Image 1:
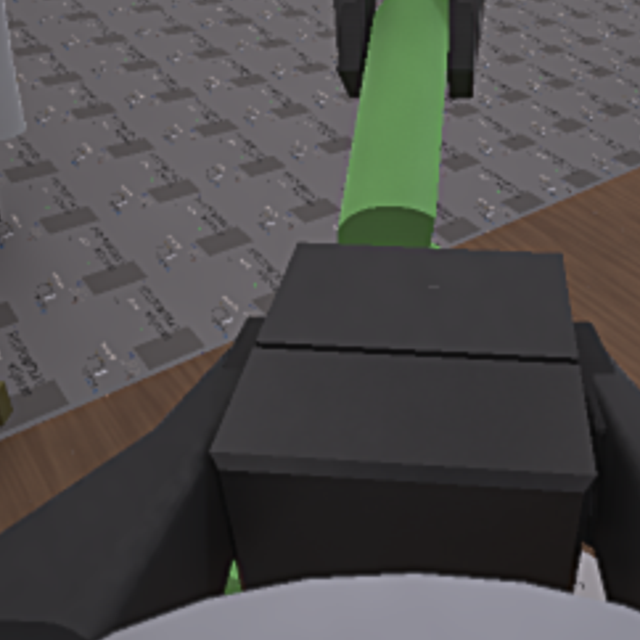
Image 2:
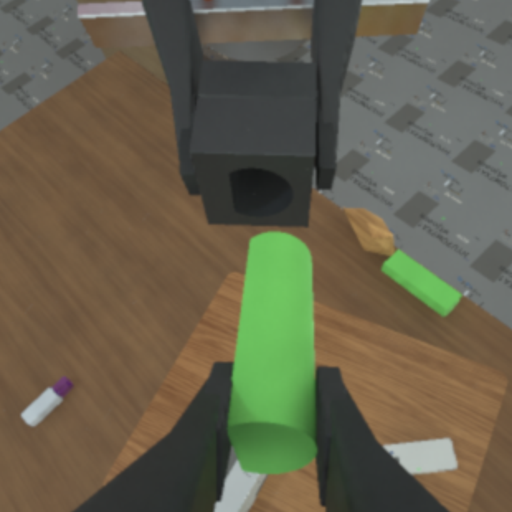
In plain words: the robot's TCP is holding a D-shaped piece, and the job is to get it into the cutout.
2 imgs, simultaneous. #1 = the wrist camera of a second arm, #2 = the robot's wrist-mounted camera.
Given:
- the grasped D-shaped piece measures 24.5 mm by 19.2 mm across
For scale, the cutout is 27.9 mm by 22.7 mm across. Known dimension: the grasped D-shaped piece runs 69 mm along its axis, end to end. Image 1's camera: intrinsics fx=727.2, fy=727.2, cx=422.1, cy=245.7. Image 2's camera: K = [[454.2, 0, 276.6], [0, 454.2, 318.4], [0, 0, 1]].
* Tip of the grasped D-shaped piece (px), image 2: x=275, y=262
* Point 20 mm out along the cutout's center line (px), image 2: x=251, y=240
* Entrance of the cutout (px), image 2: x=255, y=194
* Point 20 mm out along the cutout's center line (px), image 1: x=435, y=280

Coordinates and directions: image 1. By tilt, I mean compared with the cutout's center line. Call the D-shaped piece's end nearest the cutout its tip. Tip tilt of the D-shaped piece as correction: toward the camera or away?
As correction, the tip should be tilted 21° toward the camera.

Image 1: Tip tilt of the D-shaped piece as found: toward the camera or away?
As found, the tip is tilted 21° away from the camera.

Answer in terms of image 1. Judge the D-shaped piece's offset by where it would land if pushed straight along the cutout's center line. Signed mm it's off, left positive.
8.9 mm
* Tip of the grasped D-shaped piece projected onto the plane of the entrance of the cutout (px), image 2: x=278, y=191
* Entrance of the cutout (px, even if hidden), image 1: x=428, y=347

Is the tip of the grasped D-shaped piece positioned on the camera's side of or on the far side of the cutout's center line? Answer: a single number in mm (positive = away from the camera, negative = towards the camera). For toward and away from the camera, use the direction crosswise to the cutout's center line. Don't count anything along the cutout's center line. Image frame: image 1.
-0.8
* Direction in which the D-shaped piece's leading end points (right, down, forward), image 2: [0.04, -0.72, 0.70]

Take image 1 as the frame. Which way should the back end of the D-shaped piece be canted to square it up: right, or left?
It should be canted right.

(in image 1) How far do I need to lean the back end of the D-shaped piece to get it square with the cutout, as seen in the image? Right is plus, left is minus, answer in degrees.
3°
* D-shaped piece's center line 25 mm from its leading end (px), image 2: x=272, y=314
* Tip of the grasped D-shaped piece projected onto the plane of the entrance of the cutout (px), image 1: x=377, y=336
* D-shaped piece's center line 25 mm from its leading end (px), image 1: x=406, y=154
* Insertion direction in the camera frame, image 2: [0.04, -0.92, 0.39]

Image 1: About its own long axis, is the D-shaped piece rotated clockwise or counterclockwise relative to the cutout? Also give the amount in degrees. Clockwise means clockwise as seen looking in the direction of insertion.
7 degrees counterclockwise

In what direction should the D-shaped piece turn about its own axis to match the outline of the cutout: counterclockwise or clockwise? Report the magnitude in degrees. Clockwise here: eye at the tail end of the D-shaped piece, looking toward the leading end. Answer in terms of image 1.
7 degrees clockwise
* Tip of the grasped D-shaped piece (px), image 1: x=396, y=243

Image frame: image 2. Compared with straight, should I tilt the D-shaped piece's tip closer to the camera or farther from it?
Closer to the camera.

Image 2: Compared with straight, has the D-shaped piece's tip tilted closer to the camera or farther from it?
Farther from the camera.
